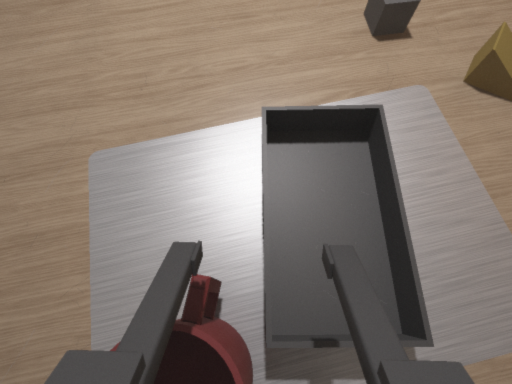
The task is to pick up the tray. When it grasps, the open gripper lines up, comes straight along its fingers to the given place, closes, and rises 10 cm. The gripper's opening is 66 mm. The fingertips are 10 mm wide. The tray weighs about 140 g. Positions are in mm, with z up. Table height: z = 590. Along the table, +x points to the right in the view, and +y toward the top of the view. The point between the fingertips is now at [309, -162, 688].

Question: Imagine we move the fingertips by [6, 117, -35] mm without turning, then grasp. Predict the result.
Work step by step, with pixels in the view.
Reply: Open fingertips: [227, 112] and [308, 113]
Their height above the table: 63 mm
Way in: clear.
Between the pads: nothing. They close 30 mm to the side of it.
Answer: The fingers miss it, and close on air.

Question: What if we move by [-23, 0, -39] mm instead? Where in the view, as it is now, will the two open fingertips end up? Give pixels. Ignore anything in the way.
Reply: [180, 258] and [276, 260]

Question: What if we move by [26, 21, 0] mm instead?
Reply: [248, 212] and [363, 214]

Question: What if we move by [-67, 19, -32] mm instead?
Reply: [116, 229] and [211, 230]
